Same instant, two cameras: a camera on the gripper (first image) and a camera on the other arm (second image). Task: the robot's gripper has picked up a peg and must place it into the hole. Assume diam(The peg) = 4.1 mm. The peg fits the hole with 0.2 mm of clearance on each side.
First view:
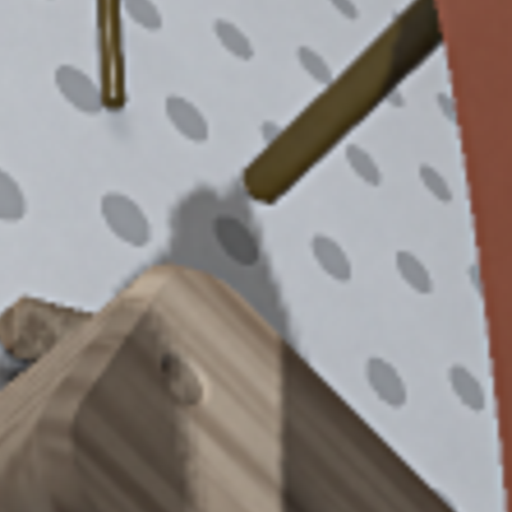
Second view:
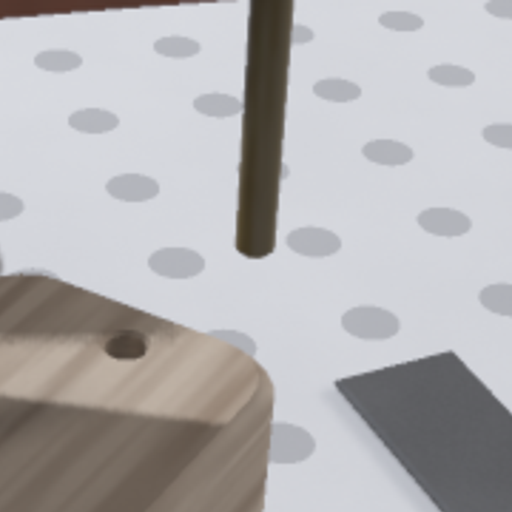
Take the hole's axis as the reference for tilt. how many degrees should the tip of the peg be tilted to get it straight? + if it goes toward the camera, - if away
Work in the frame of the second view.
-3°

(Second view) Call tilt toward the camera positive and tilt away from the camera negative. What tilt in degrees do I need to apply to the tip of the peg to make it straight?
-3°

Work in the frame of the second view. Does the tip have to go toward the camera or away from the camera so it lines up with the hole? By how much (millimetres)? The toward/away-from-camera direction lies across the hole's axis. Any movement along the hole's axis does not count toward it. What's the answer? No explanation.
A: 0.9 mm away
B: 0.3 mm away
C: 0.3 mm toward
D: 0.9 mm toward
D

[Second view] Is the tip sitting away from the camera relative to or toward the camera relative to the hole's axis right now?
away

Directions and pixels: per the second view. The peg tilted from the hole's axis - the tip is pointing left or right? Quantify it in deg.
0 degrees
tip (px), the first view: (255, 189)
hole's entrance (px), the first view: (186, 378)
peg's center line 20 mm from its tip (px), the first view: (411, 38)
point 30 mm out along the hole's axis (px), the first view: (448, 169)
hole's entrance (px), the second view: (125, 344)
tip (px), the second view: (254, 252)
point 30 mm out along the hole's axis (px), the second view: (128, 70)
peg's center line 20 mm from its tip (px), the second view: (268, 55)
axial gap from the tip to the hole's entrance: 11.3 mm
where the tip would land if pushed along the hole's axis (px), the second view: (247, 345)
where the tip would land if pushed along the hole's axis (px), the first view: (170, 262)

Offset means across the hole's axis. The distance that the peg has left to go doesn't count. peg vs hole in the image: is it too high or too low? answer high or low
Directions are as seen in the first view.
high

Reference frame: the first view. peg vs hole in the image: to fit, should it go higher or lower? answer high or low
low
